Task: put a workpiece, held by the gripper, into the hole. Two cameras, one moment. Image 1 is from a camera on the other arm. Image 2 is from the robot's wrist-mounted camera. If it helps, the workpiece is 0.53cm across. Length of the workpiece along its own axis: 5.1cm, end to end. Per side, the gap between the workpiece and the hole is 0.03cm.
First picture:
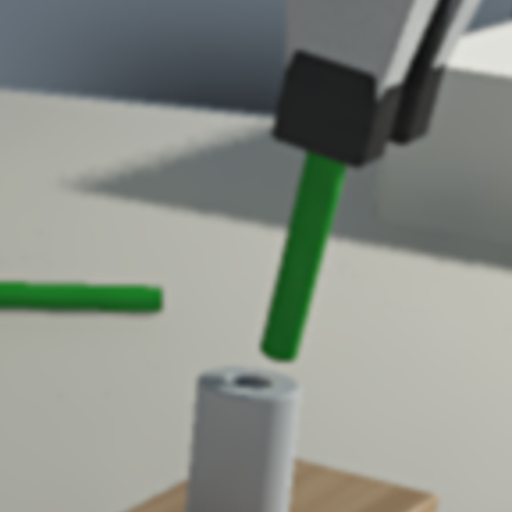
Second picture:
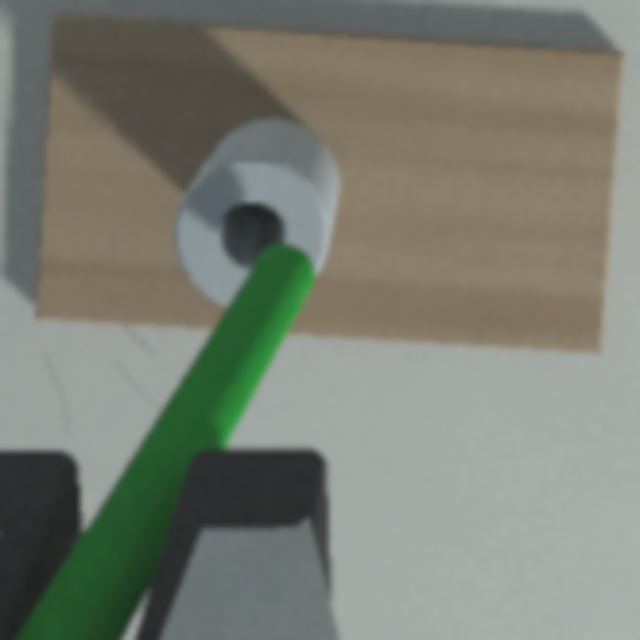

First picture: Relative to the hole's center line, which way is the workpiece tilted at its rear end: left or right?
Right
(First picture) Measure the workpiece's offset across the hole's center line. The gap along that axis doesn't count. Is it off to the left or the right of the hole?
right
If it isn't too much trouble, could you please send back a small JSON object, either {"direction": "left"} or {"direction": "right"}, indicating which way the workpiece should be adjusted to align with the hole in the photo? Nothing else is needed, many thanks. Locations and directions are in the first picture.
{"direction": "left"}
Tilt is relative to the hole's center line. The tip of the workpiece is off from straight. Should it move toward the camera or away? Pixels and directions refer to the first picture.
toward
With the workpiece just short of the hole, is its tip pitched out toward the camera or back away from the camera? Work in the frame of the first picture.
Back away from the camera
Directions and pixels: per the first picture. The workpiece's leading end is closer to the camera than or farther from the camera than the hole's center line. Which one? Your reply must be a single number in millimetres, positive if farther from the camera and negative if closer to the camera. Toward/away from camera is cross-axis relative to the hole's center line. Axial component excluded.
2.3
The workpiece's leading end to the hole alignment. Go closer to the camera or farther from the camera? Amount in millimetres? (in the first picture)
Closer, 2.3 mm
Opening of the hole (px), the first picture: (249, 381)
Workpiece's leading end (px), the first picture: (278, 351)
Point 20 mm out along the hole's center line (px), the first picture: (264, 230)
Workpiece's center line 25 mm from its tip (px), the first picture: (321, 181)
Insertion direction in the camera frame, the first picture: [-0.10, 0.90, 0.42]
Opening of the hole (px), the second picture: (251, 234)
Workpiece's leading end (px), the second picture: (285, 271)
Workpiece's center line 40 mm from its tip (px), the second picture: (113, 565)
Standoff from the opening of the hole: 3.8 mm
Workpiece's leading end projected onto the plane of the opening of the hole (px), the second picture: (289, 260)
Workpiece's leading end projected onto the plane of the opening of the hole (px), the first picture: (275, 379)
